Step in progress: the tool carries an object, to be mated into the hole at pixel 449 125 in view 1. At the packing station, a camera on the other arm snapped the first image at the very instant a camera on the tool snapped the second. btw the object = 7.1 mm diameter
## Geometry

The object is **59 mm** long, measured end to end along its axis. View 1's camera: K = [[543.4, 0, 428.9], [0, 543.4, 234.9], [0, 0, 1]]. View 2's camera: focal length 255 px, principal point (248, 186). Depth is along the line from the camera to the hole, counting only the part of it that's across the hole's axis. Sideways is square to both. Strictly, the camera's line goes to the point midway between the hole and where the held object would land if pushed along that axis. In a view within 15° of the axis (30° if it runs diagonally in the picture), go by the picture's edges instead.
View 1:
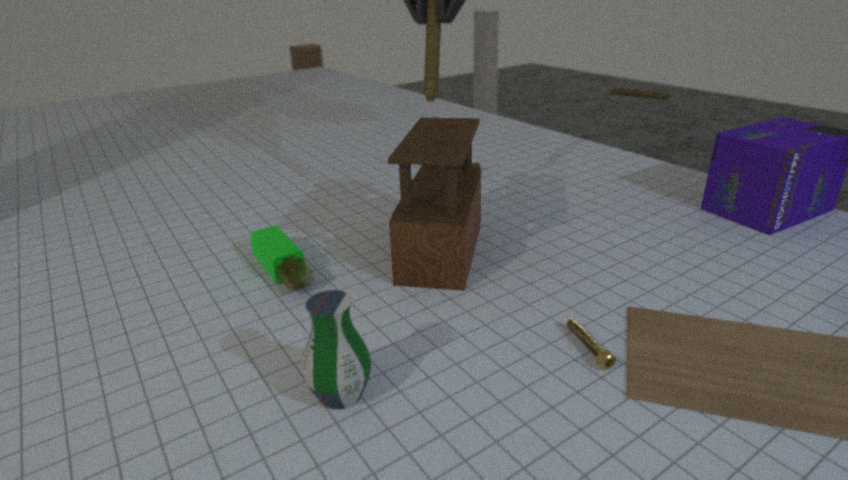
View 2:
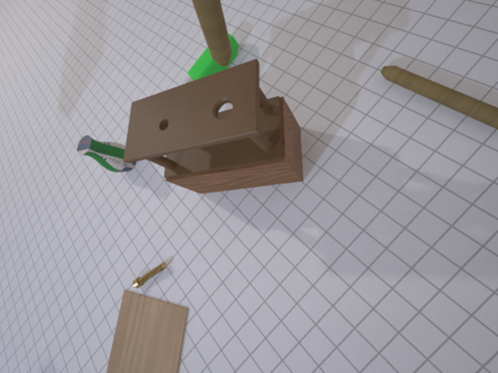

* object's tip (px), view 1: (430, 101)
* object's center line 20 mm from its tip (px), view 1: (432, 58)
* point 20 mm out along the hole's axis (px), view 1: (449, 82)
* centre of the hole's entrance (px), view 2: (222, 108)
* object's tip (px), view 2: (224, 62)
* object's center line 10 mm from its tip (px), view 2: (217, 38)
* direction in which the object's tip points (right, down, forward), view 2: [0.12, 0.26, 0.96]
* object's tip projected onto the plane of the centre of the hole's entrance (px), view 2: (237, 80)
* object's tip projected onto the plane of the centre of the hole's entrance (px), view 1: (431, 121)
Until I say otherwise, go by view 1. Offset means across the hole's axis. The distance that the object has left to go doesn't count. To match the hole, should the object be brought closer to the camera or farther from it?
Closer
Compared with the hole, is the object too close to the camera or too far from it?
Too far
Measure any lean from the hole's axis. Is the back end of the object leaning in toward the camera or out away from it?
away
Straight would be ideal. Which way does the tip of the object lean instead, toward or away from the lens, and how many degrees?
Toward the lens, 18°
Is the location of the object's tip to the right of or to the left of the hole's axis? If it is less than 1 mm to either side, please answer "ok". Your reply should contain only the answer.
left
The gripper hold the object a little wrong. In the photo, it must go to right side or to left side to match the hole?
Right side
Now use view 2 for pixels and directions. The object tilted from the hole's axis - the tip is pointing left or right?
left
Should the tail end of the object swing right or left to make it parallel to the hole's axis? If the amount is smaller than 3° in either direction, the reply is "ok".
left
